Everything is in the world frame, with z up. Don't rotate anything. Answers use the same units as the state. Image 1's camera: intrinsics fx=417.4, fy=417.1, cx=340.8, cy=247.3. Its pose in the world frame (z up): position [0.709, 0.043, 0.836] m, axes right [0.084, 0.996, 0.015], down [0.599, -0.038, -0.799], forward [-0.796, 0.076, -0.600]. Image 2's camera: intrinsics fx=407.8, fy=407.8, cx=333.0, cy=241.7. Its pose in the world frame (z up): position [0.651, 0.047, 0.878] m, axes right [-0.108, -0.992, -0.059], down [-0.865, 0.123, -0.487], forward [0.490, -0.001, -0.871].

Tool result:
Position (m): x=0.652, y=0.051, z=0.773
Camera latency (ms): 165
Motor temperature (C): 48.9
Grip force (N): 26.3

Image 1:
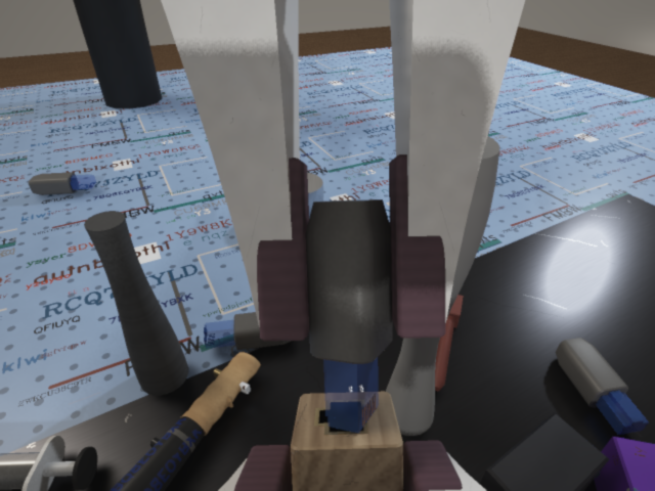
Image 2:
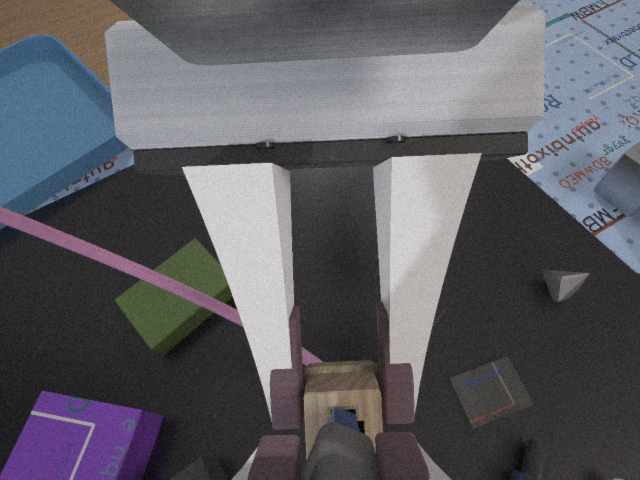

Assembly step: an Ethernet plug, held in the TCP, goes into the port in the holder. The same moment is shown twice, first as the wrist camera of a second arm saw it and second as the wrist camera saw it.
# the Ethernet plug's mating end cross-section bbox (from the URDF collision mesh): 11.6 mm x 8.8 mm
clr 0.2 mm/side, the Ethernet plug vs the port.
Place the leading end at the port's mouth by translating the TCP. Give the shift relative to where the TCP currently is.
x=-0.001, y=-0.002, z=0.000

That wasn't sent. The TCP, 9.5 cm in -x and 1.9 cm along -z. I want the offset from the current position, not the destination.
x=-0.095, y=0.000, z=-0.019

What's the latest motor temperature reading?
48.9 C
